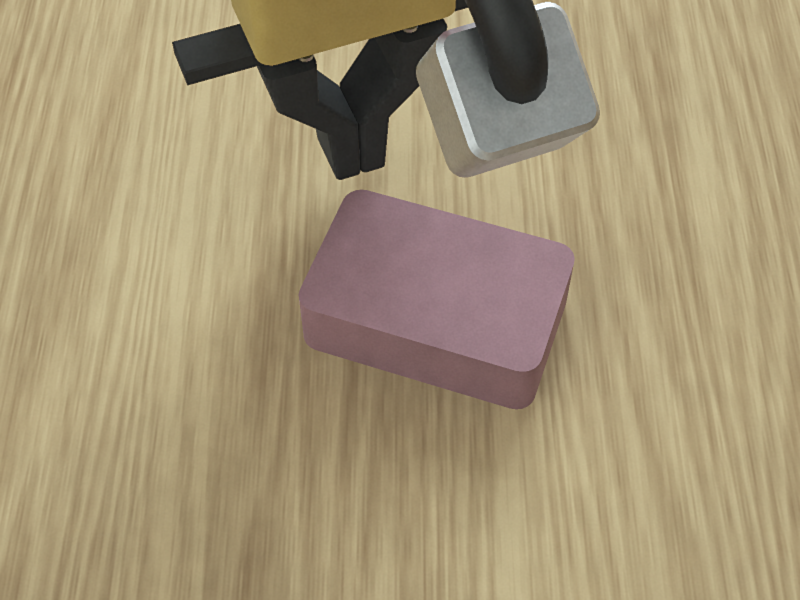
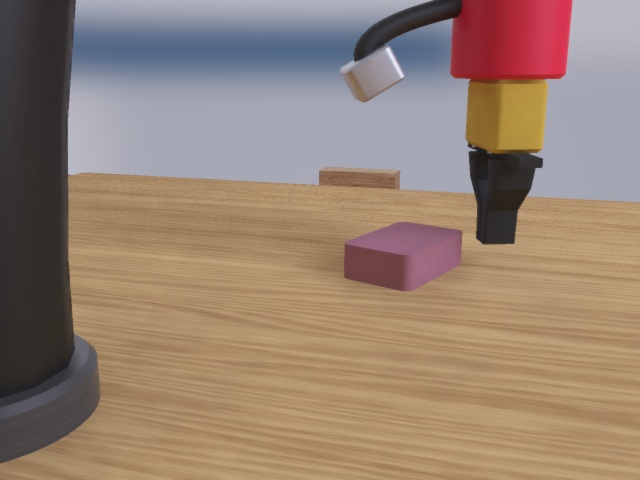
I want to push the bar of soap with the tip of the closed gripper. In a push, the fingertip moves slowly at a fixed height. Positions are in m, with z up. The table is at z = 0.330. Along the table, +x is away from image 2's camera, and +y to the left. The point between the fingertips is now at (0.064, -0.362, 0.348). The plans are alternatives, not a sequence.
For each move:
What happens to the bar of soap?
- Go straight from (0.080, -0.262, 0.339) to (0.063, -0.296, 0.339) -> It slides, and turns clockwise by about 15° (seen from above).
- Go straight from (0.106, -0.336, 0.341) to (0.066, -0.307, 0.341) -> It slides along with almost no turn.
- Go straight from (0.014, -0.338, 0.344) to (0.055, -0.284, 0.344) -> It slides, and turns clockwise by about 35° (seen from above).
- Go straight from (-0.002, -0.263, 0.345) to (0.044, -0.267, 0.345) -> It slides, and turns clockwise by about 25° (seen from above).
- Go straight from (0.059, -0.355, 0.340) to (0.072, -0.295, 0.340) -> It slides, and turns counterclockwise by about 45° (seen from above).
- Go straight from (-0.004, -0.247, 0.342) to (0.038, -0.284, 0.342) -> It slides along with almost no turn.
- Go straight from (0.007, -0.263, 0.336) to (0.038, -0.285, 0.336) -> It slides along with almost no turn.
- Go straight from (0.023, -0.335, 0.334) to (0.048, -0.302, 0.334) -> It slides along with almost no turn.
